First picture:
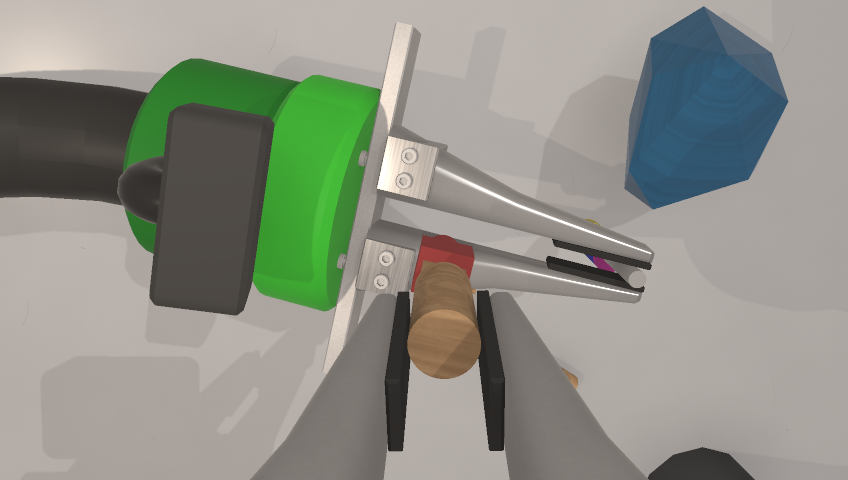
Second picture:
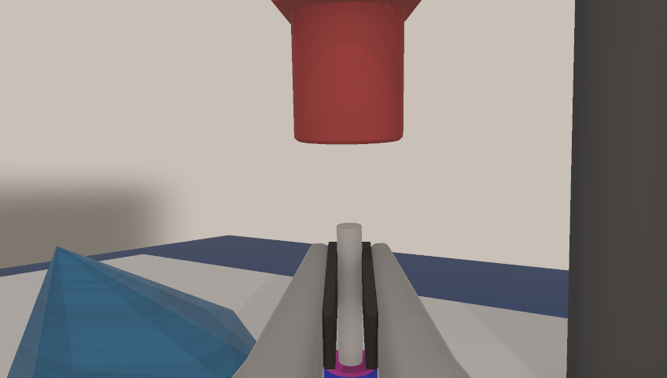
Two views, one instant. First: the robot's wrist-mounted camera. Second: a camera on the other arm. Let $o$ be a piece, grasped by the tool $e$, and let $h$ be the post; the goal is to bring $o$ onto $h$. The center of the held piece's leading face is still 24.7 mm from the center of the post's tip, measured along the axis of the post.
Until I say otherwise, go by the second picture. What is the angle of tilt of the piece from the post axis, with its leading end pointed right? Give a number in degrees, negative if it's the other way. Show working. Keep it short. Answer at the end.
Leading end at [348, 139]
10 mm back along its center line: [347, 26]
If it were straight, that would be at [347, 26]
The difference has a component of 0.0 px left
At about 11.33 px/mm, that's 0.0 / 11.33 = 0.0 mm
Its back end leans asin(0.0 / 10) = 0° that way
Answer: 0
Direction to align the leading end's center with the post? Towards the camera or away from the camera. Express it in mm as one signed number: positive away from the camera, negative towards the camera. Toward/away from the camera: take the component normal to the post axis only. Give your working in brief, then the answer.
The second picture: leading end at [348, 139], post at [349, 225]
The first picture: leading end at [442, 252], post at [637, 279]
Let g be the gap along the axis, d the offset away from the second picture's camera, and s the offset to the right in the second picture
s ≈ 0.0 mm
In the second picture it looks 7.9 mm out along the axis: 0.97 g + 0.25 d = 7.9
In the first picture it looks -41.8 mm out along the axis: 0.38 g + 0.82 d + 0.43 s = -41.8
Solving: g = 24.2 mm, d = -62.2 mm
Answer: 62.2
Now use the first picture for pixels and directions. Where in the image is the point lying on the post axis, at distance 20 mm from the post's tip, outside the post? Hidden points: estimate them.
[658, 298]
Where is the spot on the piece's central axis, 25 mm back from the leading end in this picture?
[442, 276]
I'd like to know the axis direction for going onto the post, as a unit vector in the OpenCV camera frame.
[0.03, -0.20, 0.98]
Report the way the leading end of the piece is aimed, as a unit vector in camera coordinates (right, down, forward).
[0.03, -0.20, 0.98]
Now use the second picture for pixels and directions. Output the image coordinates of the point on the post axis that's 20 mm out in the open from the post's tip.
[348, 135]
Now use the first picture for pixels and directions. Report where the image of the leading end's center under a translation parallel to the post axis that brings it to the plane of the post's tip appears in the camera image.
[441, 234]
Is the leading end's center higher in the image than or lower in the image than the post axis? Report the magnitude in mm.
14.1 mm higher
